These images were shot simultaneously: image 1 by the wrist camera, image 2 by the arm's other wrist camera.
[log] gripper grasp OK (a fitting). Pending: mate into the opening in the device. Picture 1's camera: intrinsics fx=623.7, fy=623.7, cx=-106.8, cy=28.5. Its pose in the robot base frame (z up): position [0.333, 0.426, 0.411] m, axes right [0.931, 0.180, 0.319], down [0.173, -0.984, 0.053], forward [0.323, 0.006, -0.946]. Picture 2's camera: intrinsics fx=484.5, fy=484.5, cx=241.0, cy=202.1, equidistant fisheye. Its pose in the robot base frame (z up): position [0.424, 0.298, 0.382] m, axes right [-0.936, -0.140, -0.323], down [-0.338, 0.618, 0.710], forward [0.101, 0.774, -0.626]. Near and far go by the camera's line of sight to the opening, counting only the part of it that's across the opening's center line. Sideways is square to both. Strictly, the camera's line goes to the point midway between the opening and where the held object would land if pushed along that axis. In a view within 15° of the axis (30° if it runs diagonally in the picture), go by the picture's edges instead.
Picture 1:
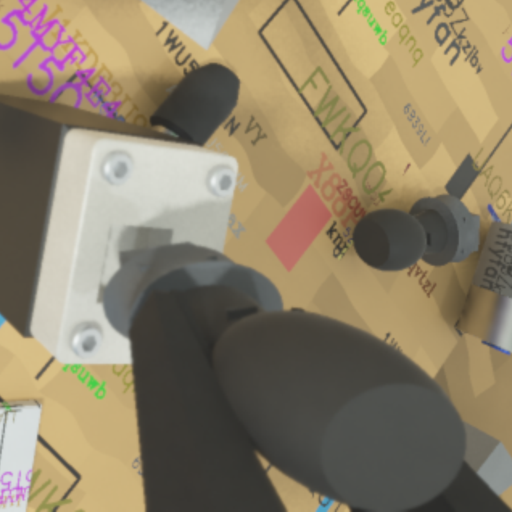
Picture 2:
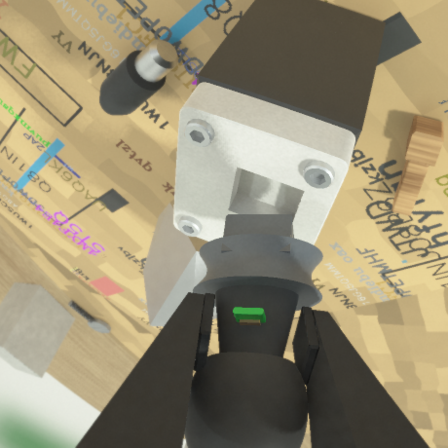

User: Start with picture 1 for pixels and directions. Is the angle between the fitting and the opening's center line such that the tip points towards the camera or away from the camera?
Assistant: Away

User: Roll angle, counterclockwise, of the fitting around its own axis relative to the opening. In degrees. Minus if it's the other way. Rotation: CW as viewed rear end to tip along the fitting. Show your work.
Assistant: Across its tip, its midline runs from [152, 247] to [160, 318]
Matched to the opening, that would run from [161, 247] to [151, 318]
So it's rolled about 16° counterclockwise
Answer: +16

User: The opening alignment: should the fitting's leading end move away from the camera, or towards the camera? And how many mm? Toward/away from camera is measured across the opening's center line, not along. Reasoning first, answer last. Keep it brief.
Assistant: Picture 1: tip at [156, 282], opening at [135, 265]
Picture 2: tip at [262, 231], opening at [264, 201]
Let g be the gap along the axis, d the offset away from picture 1's camera, and s the offset downward in picture 1
s ≈ 0.8 mm
In picture 1 it looks 4.6 mm out along the axis: 0.71 g + 0.71 d = 4.6
In picture 2 it looks 6.5 mm out along the axis: 0.77 g - 0.19 d - 0.61 s = 6.5
Solving: g = 8.6 mm, d = -2.1 mm
Answer: 2.1 mm away

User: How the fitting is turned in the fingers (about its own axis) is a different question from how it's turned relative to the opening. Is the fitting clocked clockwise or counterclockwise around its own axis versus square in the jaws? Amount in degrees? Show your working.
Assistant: Across its tip, its midline runs from [152, 247] to [160, 318]
Square in the fingers, that would run from [161, 247] to [151, 318]
So it's rolled about 16° counterclockwise
Answer: 16° counterclockwise

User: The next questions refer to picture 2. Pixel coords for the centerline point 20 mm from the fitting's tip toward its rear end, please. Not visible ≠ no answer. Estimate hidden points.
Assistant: [255, 311]

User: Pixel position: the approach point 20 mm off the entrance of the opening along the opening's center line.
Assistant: [236, 266]

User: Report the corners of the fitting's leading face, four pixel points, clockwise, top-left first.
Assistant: [228, 214], [290, 214], [294, 246], [237, 246]

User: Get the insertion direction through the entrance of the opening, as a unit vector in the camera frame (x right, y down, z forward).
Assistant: [0.32, -0.71, 0.63]

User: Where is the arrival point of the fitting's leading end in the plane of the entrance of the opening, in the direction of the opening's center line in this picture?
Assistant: [273, 204]

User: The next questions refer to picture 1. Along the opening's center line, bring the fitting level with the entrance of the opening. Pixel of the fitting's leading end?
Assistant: [126, 264]

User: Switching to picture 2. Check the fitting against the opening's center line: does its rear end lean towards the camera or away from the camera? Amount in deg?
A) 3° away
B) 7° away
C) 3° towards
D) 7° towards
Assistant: A

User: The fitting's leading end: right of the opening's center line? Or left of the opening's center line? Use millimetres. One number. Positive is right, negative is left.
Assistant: +2.3

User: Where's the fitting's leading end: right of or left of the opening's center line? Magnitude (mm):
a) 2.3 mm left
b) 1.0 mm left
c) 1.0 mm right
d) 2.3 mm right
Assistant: d
